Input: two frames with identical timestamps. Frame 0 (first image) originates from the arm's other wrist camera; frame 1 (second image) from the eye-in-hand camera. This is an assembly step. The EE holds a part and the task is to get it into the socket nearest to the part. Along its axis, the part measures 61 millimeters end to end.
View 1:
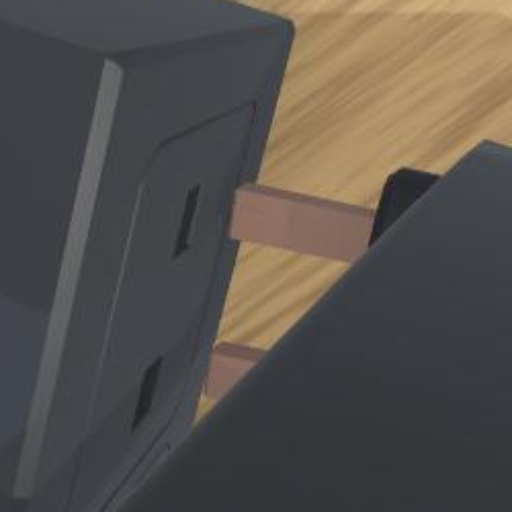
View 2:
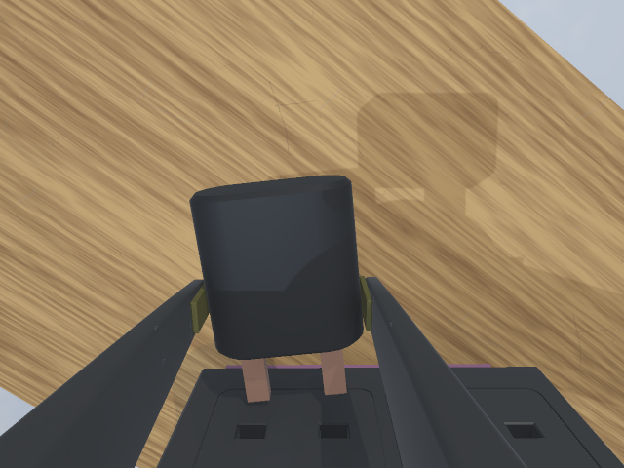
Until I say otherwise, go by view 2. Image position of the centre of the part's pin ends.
[297, 394]

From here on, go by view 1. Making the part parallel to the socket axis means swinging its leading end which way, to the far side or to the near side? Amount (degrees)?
2° to the near side

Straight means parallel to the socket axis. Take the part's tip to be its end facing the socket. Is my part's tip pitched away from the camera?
Yes.

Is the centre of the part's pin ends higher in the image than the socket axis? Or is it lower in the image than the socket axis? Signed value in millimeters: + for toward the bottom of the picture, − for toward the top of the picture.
-3.8

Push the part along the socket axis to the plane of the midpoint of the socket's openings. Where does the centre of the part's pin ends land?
[198, 283]

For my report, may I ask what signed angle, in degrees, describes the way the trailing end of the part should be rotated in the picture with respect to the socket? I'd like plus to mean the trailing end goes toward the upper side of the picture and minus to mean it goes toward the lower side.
-5°

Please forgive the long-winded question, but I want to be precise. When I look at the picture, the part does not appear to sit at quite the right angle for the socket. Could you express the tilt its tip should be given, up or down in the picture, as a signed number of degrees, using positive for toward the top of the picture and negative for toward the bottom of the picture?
+5°

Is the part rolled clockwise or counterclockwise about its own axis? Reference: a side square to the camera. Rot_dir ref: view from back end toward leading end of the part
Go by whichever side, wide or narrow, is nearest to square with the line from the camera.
counterclockwise

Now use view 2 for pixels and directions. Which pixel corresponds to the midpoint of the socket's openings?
[292, 430]

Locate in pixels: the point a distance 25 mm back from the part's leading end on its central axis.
[287, 315]

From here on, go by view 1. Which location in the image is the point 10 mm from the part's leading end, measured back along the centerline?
[299, 306]

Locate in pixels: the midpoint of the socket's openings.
[168, 308]

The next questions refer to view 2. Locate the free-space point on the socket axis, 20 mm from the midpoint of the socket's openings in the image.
[290, 363]

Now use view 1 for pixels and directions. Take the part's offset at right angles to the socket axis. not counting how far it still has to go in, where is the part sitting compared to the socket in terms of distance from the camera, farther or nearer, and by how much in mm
farther, 10.5 mm

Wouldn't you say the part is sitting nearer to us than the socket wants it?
No

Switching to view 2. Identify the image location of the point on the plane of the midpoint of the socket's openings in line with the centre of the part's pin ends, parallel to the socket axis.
[297, 403]

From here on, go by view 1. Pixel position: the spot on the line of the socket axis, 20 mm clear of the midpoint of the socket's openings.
[336, 357]

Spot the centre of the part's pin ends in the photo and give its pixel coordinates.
[222, 290]
